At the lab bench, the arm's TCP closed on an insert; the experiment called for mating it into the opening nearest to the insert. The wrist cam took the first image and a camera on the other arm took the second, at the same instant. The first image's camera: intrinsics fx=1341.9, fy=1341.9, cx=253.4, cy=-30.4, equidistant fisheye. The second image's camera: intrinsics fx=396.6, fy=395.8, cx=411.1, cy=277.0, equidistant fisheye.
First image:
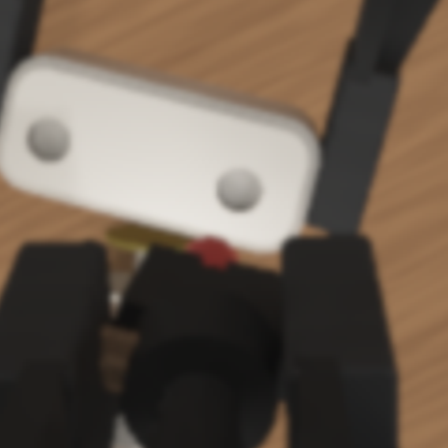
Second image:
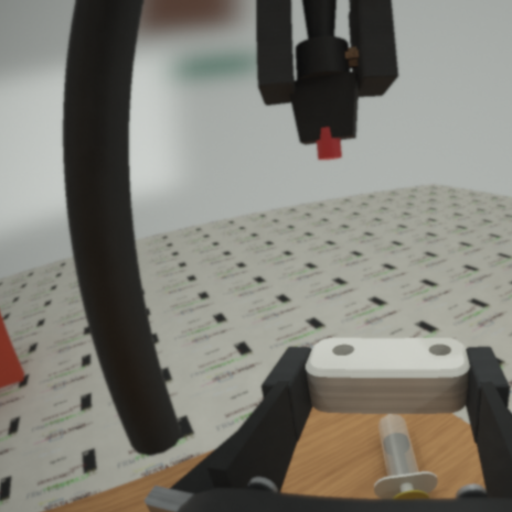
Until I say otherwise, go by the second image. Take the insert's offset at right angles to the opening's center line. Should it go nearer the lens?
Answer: No

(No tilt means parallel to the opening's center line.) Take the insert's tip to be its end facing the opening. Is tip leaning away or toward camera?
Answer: toward

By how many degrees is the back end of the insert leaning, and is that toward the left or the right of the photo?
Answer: 3.0°, toward the left.

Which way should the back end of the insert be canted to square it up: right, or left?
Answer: It should be canted right.
